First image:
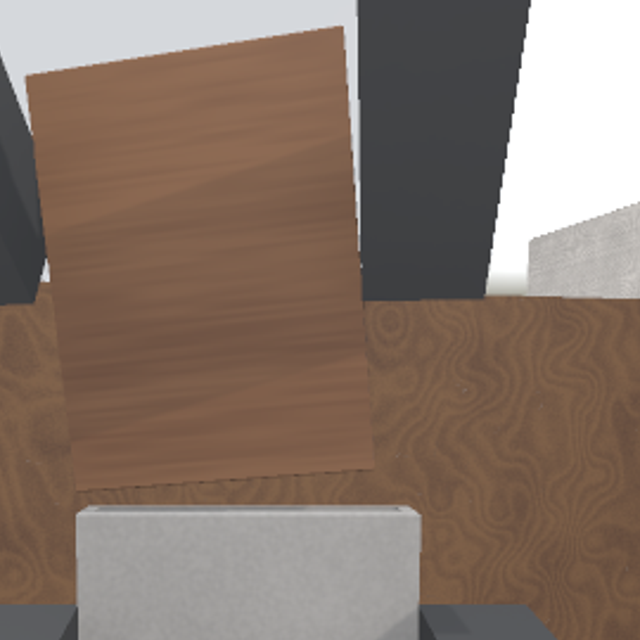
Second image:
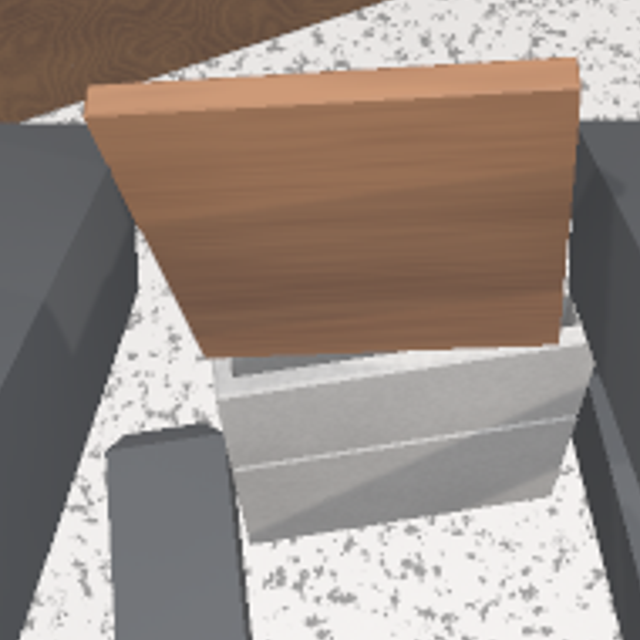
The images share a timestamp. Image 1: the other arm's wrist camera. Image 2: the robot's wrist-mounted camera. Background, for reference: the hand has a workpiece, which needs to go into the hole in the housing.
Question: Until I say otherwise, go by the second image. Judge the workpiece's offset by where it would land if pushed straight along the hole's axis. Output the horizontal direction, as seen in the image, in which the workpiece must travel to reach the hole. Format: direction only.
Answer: right
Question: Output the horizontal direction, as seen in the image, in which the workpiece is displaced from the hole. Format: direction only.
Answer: left
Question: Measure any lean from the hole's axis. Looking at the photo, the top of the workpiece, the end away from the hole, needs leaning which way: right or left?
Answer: right
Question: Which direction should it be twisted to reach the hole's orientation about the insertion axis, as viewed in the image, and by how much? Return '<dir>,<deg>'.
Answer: counterclockwise,9
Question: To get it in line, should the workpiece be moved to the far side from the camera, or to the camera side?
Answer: To the far side from the camera, 2.2 mm.
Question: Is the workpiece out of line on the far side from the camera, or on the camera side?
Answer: On the camera side, 2.2 mm.
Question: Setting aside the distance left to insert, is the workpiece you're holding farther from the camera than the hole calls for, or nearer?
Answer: Nearer
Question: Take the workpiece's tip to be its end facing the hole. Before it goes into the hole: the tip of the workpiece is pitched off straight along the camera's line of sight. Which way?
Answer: Away from the lens
